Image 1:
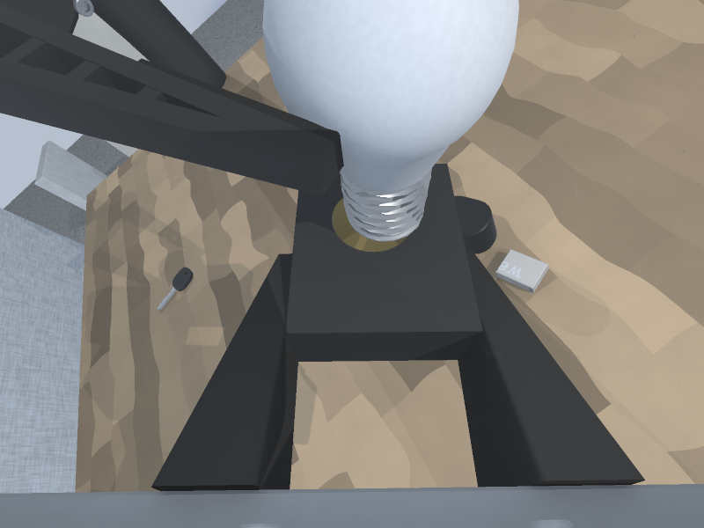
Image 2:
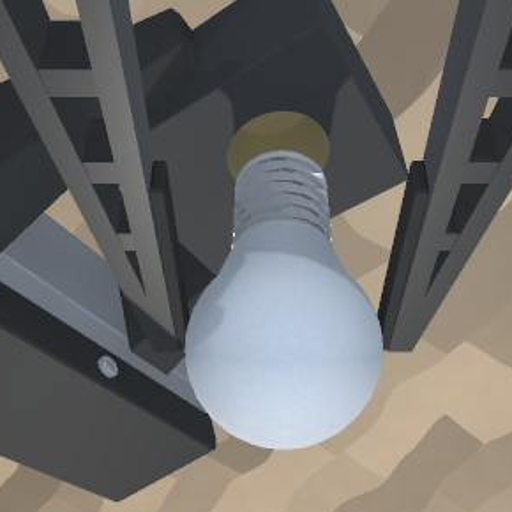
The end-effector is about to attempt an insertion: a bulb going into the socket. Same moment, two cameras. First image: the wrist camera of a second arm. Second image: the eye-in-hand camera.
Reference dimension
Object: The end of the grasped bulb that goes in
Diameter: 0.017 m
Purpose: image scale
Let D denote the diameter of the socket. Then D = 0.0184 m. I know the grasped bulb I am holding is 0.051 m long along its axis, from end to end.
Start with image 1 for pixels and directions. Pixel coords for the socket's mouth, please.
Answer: [372, 218]

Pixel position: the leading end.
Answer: [384, 209]

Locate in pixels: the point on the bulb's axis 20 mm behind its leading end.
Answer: [385, 138]

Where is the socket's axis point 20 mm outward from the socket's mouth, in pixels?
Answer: [377, 148]

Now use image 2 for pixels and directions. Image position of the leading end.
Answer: [280, 186]

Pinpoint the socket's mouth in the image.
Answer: [278, 155]

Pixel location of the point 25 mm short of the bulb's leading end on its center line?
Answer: [282, 295]

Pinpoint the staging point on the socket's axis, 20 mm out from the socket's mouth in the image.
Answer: [292, 240]

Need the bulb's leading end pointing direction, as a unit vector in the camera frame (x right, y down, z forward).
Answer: [0.00, -0.87, 0.49]

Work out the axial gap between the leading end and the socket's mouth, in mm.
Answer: 5

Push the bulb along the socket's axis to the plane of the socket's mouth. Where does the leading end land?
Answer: [278, 168]

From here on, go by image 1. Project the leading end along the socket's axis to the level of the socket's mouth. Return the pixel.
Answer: [382, 223]

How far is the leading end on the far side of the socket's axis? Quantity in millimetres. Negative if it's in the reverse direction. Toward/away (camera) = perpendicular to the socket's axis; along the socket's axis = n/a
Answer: -1

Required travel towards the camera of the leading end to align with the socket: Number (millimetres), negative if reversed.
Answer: -1

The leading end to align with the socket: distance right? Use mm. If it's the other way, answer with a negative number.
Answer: -3

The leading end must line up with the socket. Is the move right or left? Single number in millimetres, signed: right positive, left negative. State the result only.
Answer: -3
